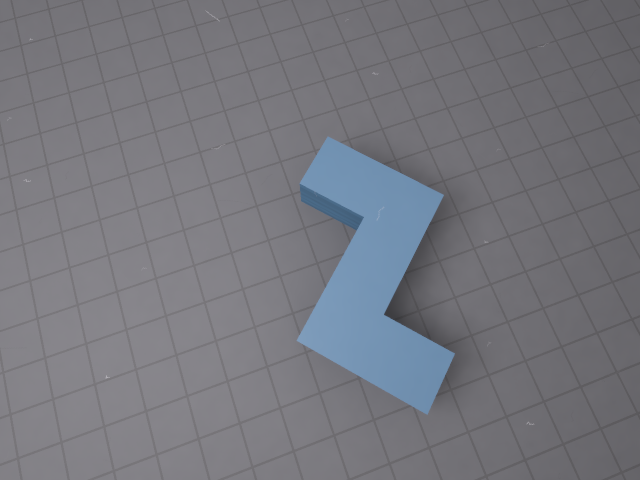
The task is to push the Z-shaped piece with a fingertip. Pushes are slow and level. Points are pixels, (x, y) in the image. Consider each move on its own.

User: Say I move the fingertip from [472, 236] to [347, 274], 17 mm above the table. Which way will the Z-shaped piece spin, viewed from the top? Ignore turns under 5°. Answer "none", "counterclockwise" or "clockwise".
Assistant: counterclockwise

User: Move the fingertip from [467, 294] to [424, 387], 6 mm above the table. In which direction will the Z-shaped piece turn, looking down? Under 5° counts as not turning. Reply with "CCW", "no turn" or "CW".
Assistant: CW

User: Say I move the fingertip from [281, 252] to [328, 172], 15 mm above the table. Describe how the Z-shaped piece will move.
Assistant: It slides, and turns clockwise by about 20° (seen from above).

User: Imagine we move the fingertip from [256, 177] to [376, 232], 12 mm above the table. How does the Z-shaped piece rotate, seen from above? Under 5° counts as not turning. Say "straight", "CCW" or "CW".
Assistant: CW

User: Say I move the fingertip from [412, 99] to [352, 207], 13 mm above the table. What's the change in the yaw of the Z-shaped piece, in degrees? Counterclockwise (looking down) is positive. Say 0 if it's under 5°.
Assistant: 19

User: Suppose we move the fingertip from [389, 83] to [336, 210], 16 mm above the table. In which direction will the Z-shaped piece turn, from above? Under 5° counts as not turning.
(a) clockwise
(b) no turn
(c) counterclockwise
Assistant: c

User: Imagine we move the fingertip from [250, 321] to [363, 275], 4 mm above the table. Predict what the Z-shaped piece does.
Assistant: It slides, and turns counterclockwise by about 35° (seen from above).

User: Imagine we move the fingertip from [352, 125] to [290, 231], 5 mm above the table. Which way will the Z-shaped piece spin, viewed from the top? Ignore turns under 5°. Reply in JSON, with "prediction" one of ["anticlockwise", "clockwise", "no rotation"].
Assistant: {"prediction": "anticlockwise"}

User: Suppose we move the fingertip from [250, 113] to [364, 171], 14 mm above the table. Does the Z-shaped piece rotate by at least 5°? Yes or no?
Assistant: Yes

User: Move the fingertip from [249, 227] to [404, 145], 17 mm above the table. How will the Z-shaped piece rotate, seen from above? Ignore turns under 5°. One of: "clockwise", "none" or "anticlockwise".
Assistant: clockwise
